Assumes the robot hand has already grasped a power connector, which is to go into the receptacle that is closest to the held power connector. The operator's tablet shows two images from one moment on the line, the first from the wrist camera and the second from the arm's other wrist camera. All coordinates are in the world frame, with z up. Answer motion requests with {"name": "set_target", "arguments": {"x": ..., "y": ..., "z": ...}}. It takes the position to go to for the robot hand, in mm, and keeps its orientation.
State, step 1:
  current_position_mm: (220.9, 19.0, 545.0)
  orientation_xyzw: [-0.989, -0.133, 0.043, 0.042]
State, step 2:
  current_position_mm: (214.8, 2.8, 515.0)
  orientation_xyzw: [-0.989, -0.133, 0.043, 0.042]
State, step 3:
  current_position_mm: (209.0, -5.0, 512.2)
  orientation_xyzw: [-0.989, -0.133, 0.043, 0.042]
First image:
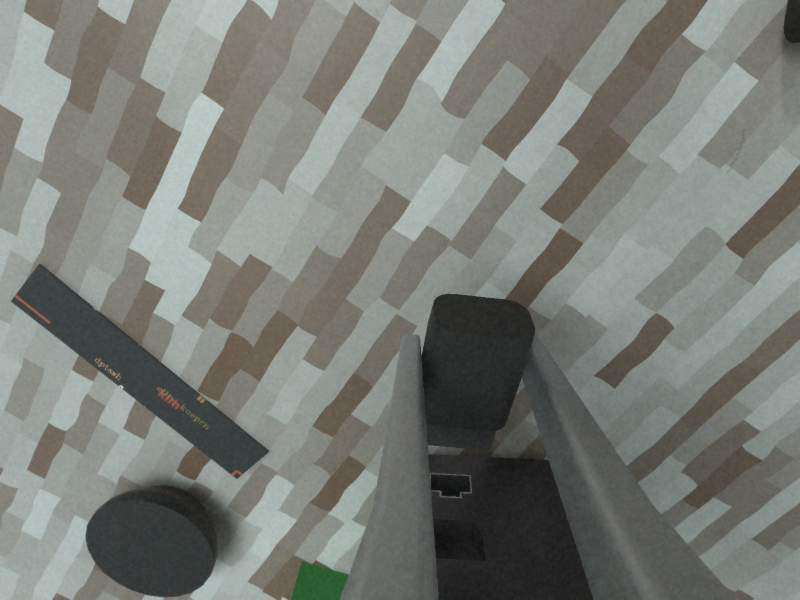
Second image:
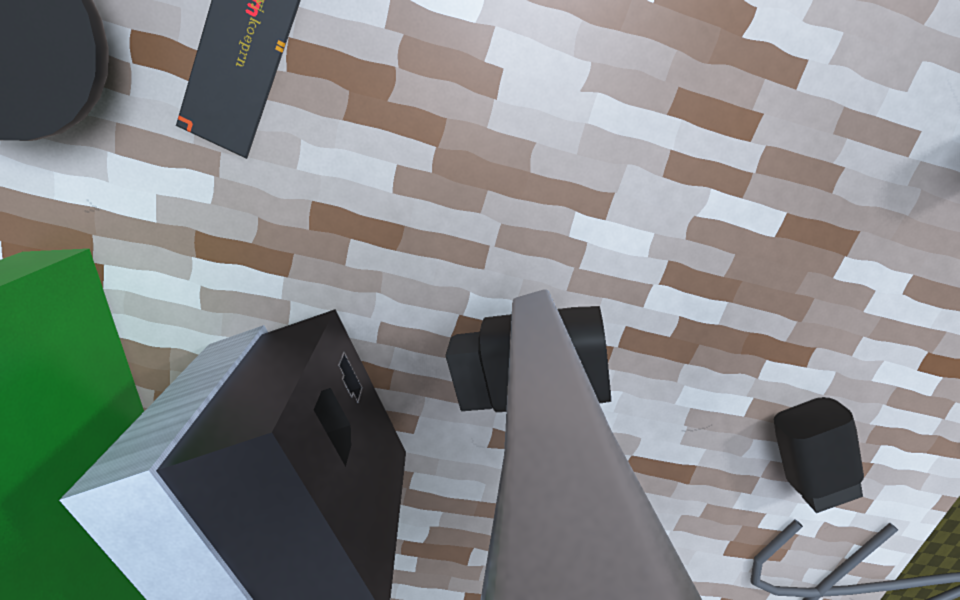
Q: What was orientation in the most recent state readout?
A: [-0.989, -0.133, 0.043, 0.042]
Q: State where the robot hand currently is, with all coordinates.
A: (209.0, -5.0, 512.2)
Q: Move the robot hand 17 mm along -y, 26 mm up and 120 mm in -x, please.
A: {"name": "set_target", "arguments": {"x": 89.0, "y": -22.0, "z": 538.2}}
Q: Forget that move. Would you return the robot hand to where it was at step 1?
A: {"name": "set_target", "arguments": {"x": 220.9, "y": 19.0, "z": 545.0}}
